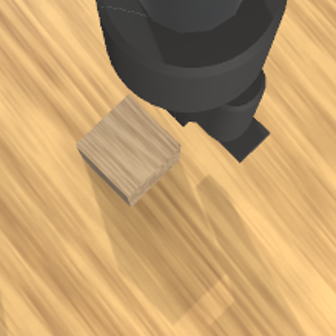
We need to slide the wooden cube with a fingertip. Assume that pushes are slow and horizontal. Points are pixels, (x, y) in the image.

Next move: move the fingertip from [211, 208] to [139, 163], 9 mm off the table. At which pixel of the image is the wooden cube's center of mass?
[129, 152]

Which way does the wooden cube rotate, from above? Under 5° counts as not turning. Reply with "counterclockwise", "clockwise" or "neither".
neither
